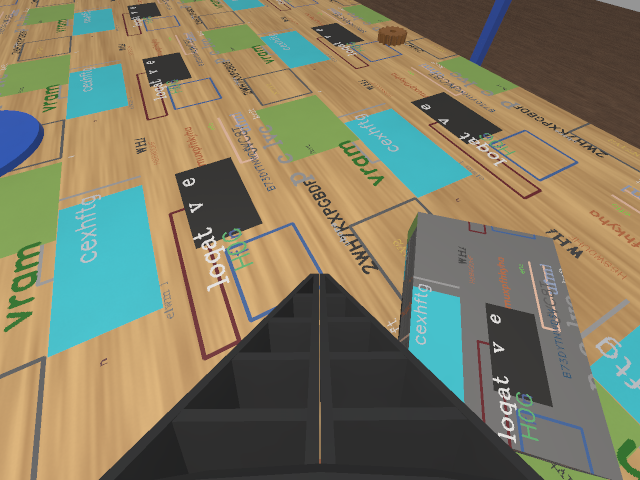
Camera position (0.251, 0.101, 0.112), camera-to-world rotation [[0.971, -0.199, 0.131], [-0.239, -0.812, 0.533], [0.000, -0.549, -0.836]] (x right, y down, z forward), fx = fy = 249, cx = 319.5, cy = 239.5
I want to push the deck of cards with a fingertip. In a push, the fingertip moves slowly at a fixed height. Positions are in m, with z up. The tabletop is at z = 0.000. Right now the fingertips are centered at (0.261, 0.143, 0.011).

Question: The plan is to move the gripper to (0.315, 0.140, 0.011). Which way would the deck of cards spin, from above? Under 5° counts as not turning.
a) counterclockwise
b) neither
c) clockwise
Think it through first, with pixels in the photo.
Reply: The push goes from (319, 284) to (435, 264).
In the photo, it goes mostly right.
The center of mass is at (480, 316). Projected to the push's height, it's at (484, 313).
The push's line passes above the center of mass.
Pushing right, above the center of mass, turns it clockwise.
Answer: c
